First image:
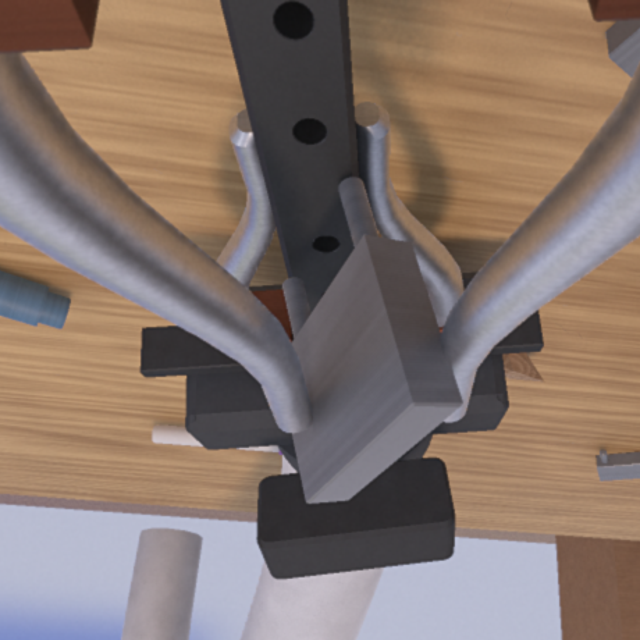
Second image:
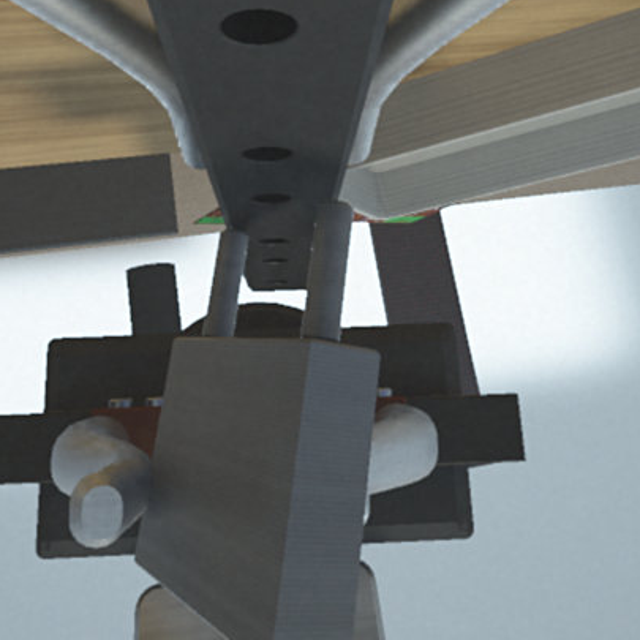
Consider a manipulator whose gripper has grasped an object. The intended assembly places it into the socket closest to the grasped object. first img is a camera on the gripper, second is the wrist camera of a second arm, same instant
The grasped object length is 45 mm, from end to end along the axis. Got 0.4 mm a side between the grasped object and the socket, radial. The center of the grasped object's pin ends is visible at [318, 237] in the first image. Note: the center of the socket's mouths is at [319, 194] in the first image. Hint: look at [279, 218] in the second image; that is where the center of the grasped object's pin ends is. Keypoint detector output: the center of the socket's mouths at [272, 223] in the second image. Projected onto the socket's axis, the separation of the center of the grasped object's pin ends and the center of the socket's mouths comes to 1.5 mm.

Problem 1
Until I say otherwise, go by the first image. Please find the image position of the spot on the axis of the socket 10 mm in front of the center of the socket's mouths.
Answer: [320, 241]
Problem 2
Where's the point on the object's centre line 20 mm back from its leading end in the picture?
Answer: [342, 327]
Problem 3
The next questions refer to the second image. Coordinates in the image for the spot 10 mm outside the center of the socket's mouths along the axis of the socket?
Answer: [274, 294]
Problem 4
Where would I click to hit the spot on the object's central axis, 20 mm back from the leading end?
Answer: [256, 377]
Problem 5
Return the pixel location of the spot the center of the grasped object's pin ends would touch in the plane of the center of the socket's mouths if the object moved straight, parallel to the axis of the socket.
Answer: [279, 207]
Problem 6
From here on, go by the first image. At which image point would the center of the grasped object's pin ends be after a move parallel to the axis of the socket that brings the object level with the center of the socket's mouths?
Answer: [318, 230]
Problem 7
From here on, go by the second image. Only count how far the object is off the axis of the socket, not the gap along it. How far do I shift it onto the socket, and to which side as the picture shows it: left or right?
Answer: 1.0 mm to the left
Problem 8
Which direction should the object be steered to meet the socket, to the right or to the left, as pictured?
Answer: It should be steered to the left.
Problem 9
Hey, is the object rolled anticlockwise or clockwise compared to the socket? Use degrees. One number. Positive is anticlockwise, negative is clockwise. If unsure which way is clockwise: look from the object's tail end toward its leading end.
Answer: -29
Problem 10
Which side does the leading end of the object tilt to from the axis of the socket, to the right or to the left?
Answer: right
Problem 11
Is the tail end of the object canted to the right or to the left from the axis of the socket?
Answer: left
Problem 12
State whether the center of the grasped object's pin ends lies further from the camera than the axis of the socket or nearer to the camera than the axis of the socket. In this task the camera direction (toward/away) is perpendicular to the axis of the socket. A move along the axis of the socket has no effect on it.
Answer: nearer
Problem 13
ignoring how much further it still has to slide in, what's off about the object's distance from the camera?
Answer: it's too close
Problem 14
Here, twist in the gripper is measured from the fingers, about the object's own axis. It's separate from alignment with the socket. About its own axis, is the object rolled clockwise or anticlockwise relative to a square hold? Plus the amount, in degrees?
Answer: clockwise, 29°
